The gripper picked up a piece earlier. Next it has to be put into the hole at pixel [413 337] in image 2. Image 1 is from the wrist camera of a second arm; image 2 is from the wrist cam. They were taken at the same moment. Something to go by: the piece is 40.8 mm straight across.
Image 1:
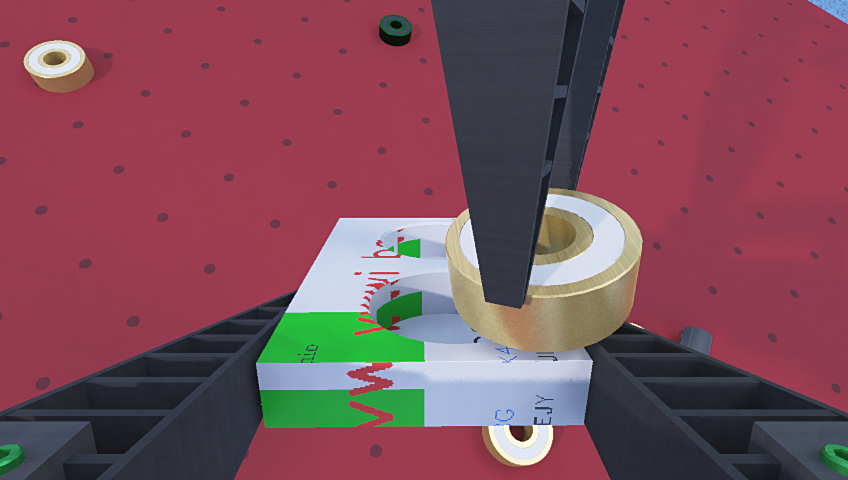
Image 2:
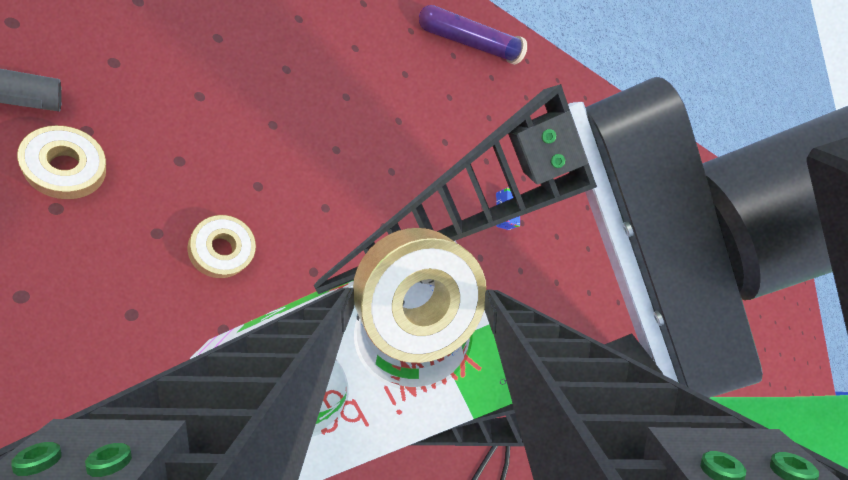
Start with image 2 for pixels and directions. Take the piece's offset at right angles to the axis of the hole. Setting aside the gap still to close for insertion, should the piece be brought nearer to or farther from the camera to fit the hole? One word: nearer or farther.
farther
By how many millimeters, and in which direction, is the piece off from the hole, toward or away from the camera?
22 mm toward the camera
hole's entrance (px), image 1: (449, 299)
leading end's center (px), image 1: (538, 285)
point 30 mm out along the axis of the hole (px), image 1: (451, 185)
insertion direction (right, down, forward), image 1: [0.00, 0.94, 0.33]
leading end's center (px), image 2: (412, 286)
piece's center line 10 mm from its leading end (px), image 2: (422, 297)
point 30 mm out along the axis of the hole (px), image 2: (411, 380)
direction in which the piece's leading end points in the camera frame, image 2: [-0.31, -0.26, 0.92]
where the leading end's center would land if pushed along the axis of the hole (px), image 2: (413, 279)
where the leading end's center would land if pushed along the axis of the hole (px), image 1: (535, 316)
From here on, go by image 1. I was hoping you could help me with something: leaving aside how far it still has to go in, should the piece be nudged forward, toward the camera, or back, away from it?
back
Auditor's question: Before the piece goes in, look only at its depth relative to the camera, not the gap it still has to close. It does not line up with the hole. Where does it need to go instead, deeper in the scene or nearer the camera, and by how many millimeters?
Deeper in the scene, 6 mm
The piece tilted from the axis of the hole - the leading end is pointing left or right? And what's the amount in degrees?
5.7° right
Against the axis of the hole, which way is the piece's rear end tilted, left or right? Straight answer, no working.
left
